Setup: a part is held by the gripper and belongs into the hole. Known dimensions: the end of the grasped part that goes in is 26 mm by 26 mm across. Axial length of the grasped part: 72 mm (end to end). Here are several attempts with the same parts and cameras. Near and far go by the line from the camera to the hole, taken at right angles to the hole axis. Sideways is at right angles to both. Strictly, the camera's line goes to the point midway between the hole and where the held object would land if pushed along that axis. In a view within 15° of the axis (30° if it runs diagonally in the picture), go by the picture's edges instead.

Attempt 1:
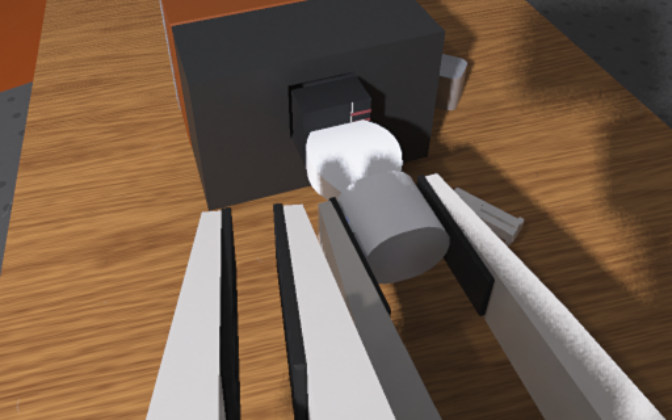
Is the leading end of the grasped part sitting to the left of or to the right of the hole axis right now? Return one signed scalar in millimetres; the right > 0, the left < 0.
0

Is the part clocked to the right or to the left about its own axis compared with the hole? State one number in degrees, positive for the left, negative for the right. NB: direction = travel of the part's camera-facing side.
0

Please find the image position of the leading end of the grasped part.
[323, 108]

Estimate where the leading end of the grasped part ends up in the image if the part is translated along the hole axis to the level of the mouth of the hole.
[321, 105]

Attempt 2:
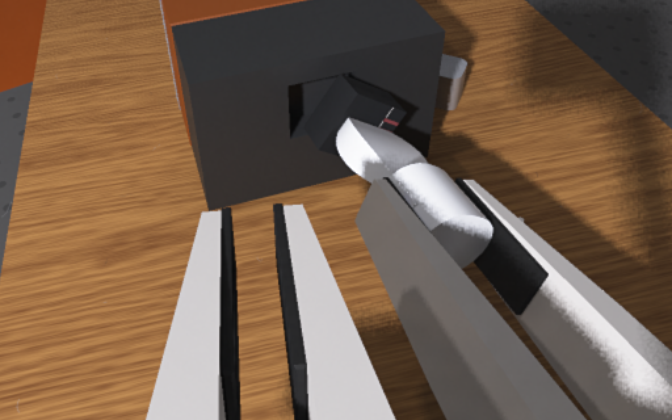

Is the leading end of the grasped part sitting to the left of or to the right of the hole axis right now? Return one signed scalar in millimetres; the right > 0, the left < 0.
+7

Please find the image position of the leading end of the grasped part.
[345, 108]

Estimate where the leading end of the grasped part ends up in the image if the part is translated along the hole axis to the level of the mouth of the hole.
[341, 102]

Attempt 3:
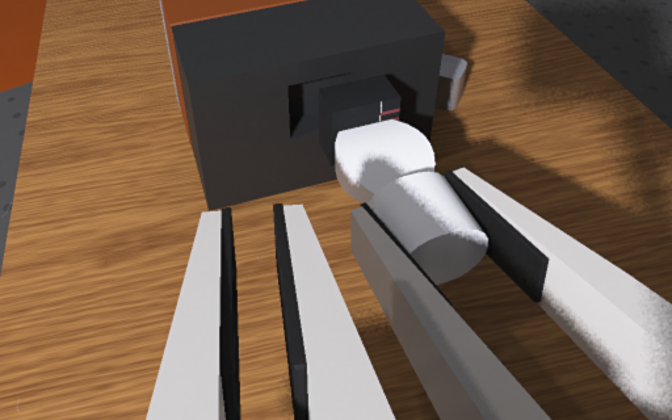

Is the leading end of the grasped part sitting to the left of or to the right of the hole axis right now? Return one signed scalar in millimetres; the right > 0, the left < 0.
+9

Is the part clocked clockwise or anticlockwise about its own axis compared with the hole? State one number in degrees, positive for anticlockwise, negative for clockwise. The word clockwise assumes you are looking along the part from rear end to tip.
0

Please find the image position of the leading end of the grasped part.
[349, 107]

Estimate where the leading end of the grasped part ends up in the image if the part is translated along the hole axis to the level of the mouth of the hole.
[342, 95]

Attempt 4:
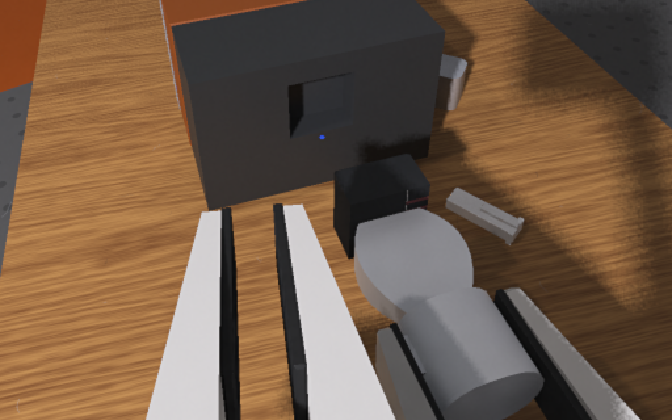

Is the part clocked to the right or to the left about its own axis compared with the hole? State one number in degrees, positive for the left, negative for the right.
0

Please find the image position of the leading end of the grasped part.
[369, 188]

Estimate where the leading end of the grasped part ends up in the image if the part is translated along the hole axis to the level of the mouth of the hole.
[321, 105]
